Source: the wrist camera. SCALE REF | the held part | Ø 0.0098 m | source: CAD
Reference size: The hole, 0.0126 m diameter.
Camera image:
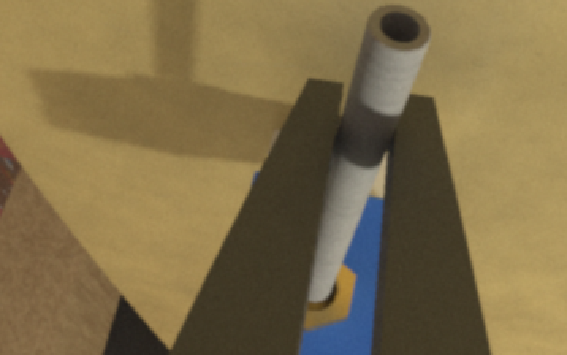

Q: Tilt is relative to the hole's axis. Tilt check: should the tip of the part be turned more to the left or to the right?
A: right
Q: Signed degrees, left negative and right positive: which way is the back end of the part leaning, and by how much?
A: +5.2°
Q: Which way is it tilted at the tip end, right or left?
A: left
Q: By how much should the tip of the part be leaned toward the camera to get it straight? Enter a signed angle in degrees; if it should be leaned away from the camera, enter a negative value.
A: -3.8°
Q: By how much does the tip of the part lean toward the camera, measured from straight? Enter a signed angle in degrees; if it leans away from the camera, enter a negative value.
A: 3.8°
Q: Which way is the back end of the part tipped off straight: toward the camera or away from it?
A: The back end is tipped away from the camera.
